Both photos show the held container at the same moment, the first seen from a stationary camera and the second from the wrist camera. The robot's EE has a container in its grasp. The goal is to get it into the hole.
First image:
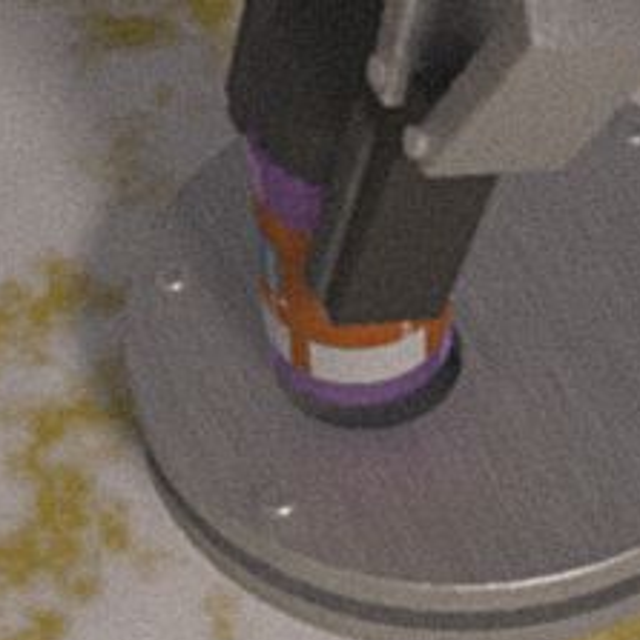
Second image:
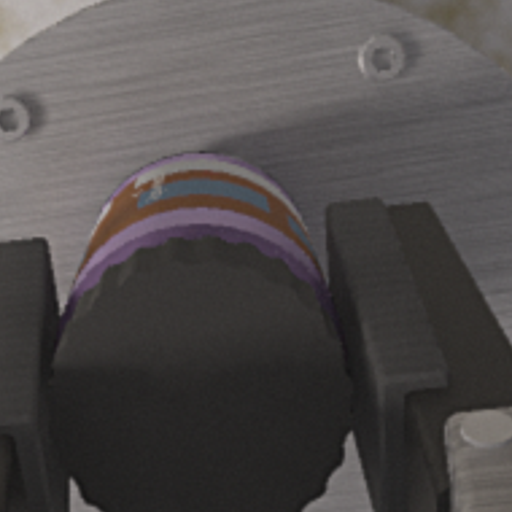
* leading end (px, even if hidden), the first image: (359, 340)
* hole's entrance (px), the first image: (368, 355)
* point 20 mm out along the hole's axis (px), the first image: (363, 279)
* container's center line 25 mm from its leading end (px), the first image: (354, 244)
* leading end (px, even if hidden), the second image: (199, 260)
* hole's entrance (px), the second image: (199, 262)
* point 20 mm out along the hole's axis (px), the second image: (203, 294)
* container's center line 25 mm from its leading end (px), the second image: (199, 303)
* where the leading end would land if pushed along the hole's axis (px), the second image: (198, 253)
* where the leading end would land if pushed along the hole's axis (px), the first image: (360, 358)

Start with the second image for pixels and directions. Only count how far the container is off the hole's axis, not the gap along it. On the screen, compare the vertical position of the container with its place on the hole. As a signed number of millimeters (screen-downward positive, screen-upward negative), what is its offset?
-1 mm

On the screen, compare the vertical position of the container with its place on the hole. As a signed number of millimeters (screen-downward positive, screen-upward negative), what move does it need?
+1 mm

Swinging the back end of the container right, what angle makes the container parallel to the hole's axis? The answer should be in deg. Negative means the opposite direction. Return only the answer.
2

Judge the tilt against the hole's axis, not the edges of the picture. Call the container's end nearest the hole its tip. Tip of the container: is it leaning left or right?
Right.

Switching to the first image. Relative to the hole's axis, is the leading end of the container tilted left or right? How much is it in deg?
0 degrees
